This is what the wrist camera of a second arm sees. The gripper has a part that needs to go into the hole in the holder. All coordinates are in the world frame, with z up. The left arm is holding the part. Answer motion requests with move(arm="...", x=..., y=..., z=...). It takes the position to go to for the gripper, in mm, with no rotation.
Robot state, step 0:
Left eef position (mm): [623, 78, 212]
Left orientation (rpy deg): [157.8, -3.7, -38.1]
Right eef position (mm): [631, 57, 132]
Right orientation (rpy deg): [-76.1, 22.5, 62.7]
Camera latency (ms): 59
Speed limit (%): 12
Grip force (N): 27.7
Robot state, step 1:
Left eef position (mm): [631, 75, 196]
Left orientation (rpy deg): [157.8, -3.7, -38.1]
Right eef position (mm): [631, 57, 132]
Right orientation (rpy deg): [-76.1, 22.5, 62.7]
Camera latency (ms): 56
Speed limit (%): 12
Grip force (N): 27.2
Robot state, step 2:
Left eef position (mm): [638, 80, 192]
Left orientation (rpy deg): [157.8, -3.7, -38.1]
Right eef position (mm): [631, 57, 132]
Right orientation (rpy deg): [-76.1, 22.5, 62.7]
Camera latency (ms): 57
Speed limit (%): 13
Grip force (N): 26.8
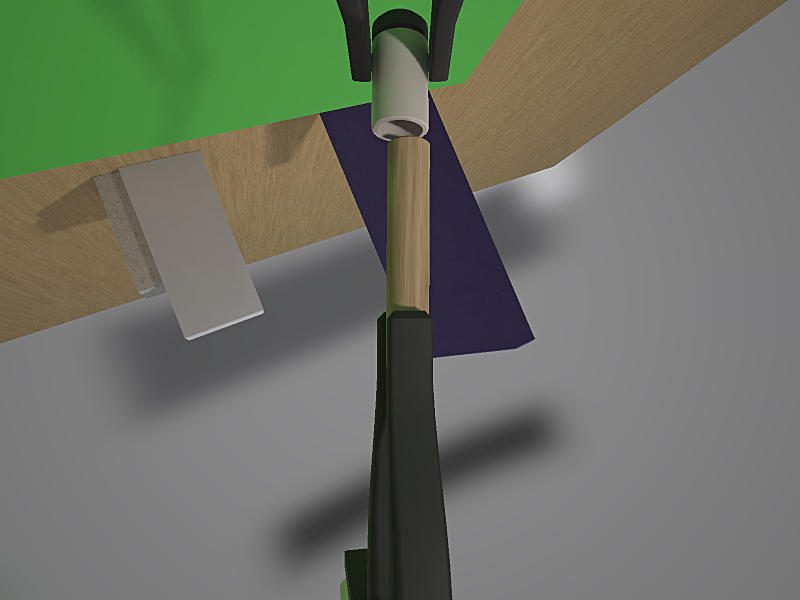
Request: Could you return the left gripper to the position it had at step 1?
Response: move(arm="left", x=631, y=75, z=196)
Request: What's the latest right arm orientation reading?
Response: [-76.1, 22.5, 62.7]
